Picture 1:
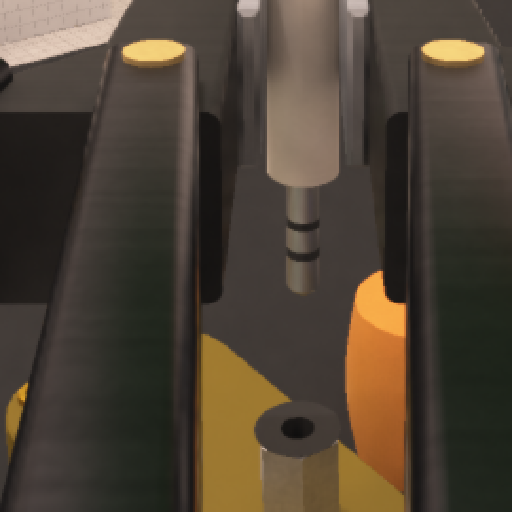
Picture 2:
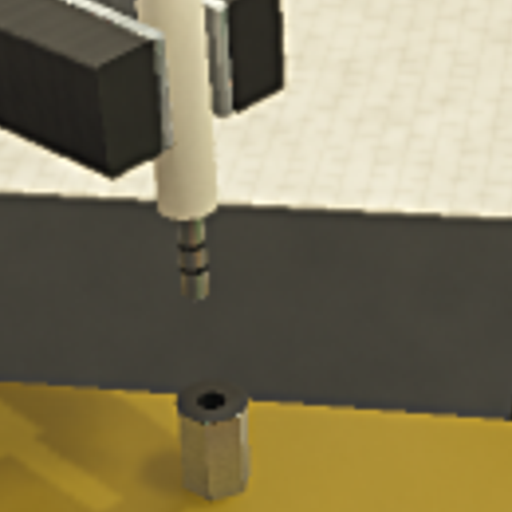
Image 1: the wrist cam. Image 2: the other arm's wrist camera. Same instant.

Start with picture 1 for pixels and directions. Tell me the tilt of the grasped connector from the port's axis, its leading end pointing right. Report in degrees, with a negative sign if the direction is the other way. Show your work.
Leading end at [303, 288]
30 mm back along its center line: [303, 30]
If it were straight, that would be at [294, 31]
The difference has a component of 9.2 px right
At about 9.37 px/mm, that's 9.2 / 9.37 = 1.0 mm
Its upper end leans asin(1.0 / 30) = 2° that way, so its leading end points left
Answer: -2

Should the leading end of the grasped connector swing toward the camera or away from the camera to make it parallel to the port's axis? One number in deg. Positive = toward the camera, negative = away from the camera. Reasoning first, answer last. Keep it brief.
If it were straight, the grasped connector would be seen about 60° from end-on
It's seen about 60° from end-on
Its upper end leans 60 - 60 = 0°
Answer: 0

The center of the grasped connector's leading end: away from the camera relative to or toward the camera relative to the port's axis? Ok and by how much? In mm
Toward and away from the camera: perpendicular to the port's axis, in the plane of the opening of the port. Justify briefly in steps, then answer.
Picture 1: leading end at [303, 288], port at [297, 428]
Picture 2: leading end at [196, 295], port at [212, 400]
Let g be the gap along the axis, d the offset away from picture 1's camera, and s the offset to the right in picture 1
s ≈ 1.2 mm
In picture 1 it looks 14.0 mm out along the axis: 0.81 g + 0.58 d = 14.0
In picture 2 it looks 13.9 mm out along the axis: 0.81 g - 0.44 d - 0.39 s = 13.9
Solving: g = 17.5 mm, d = -0.4 mm
Answer: toward, 0.4 mm
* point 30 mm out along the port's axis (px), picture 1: [288, 183]
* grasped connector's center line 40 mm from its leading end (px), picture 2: [170, 11]
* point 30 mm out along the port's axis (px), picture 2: [199, 209]
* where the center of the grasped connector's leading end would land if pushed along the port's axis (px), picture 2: [203, 403]
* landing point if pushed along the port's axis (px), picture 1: [308, 430]
